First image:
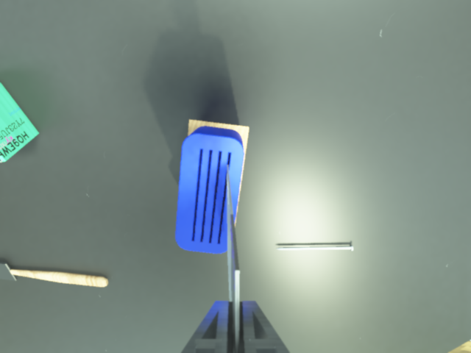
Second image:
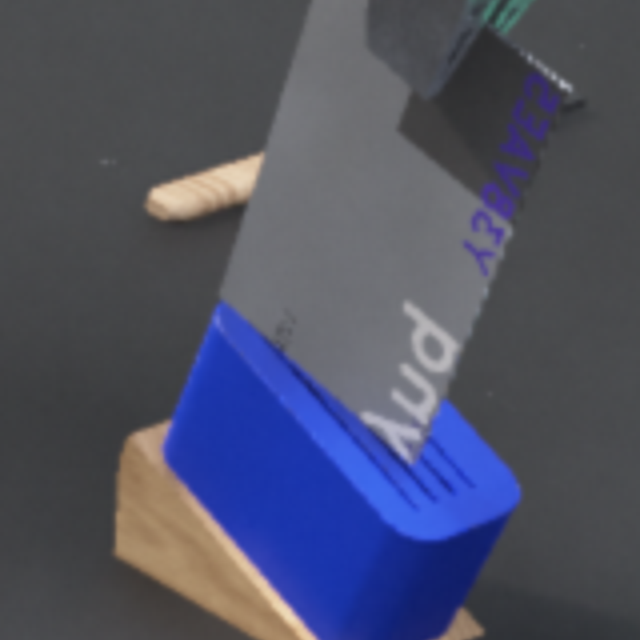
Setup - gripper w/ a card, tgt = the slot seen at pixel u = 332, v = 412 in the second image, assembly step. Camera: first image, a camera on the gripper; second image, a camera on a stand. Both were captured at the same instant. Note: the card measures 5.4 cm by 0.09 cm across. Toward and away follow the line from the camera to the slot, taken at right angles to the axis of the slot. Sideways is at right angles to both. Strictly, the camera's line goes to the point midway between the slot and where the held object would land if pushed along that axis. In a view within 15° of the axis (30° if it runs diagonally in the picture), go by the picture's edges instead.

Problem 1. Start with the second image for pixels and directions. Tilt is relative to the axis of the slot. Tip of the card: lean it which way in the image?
Left
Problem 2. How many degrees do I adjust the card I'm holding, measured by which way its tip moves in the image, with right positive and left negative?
-3.4°
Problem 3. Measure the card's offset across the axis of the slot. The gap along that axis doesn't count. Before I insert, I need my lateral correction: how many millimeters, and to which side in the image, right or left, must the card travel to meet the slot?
5.4 mm, right
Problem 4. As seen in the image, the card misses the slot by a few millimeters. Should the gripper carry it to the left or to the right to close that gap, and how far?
To the right, 5.4 mm
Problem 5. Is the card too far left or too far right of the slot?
left
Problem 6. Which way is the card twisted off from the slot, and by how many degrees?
Counterclockwise, 7.2°
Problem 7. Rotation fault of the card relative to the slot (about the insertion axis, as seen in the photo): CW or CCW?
CCW
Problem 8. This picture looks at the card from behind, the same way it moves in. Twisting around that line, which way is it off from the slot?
Counterclockwise.
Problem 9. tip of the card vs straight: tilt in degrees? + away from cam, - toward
+1.6°
